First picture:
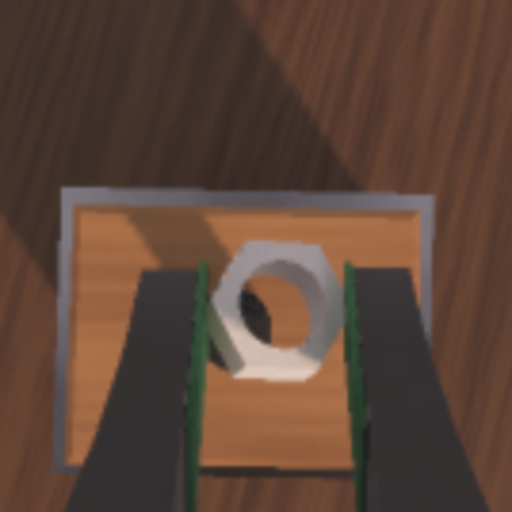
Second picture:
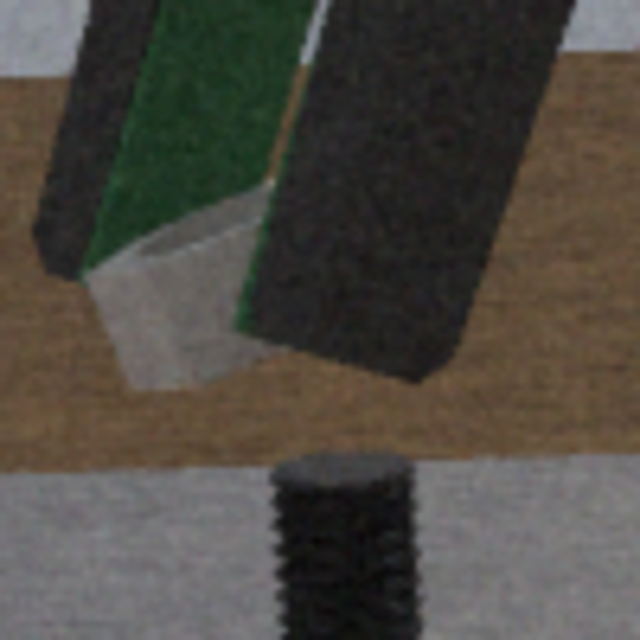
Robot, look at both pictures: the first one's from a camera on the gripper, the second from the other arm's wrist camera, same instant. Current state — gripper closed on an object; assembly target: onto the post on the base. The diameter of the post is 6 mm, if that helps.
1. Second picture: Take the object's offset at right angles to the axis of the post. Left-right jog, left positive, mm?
-2.8 mm
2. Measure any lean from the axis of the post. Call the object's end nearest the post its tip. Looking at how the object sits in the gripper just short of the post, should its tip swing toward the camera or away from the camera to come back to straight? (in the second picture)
Its tip should swing 3° away from the camera.
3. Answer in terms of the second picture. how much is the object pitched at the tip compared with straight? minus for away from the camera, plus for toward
+3°
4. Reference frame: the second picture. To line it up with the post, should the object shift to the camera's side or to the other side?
the camera's side
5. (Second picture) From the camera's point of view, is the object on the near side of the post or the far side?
The far side.
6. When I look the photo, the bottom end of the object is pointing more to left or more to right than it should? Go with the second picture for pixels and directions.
right
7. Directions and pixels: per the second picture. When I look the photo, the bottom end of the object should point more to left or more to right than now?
left
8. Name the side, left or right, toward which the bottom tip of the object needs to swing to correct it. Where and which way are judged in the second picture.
left
